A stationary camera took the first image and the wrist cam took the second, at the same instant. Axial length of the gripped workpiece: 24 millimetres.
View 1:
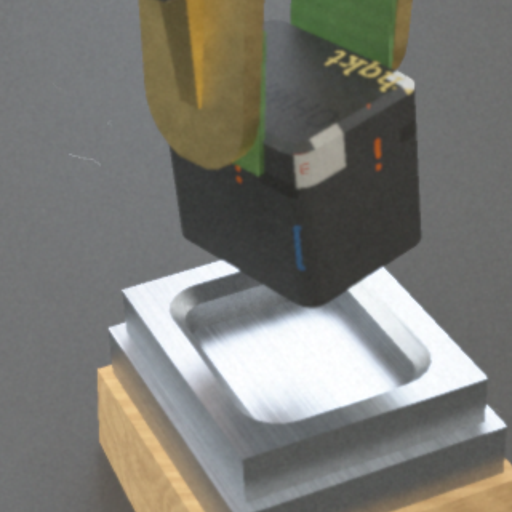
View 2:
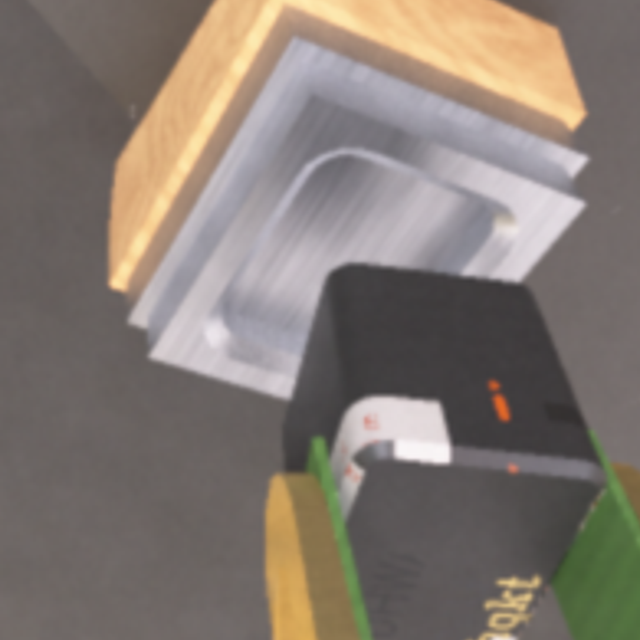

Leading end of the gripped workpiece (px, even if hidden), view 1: [300, 239]
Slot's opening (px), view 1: [296, 332]
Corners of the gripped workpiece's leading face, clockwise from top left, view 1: [184, 236], [289, 173], [420, 242], [312, 312]
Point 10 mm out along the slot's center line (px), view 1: [295, 271]
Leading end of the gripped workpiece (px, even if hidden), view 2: [399, 364]
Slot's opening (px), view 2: [356, 284]
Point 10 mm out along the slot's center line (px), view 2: [373, 345]
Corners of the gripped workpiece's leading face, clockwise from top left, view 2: [336, 261], [527, 284], [454, 453], [286, 434]
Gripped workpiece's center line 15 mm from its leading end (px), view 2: [425, 476]
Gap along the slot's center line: 13.6 mm
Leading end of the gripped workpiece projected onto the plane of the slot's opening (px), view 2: [374, 279]
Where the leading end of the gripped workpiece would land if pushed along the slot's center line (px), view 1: [302, 323]
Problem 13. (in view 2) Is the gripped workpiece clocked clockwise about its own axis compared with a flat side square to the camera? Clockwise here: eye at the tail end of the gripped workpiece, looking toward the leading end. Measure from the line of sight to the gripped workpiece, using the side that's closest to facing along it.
Yes
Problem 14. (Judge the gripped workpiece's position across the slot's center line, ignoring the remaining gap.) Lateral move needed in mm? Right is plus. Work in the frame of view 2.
-2.1 mm
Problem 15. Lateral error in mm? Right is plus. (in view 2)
2.1 mm
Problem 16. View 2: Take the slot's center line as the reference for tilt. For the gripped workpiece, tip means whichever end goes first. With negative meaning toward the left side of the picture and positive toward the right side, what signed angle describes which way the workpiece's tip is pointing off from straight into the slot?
+3°
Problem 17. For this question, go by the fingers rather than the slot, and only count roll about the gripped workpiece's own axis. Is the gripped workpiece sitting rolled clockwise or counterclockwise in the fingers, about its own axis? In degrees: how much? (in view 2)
5 degrees clockwise
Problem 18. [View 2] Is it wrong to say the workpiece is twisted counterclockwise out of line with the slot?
No
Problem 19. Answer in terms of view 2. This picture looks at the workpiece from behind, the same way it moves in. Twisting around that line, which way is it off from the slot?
Counterclockwise.
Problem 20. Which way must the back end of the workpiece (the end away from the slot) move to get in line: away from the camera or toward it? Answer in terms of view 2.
Away from the camera
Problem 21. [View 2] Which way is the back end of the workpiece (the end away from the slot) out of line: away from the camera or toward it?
Toward it
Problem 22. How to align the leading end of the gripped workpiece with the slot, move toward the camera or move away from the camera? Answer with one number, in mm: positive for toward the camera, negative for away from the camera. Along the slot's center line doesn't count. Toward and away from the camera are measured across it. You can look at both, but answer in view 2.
0.0
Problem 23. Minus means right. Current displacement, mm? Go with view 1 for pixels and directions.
-0.8 mm
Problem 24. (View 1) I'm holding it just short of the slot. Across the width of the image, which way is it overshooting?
To the right.
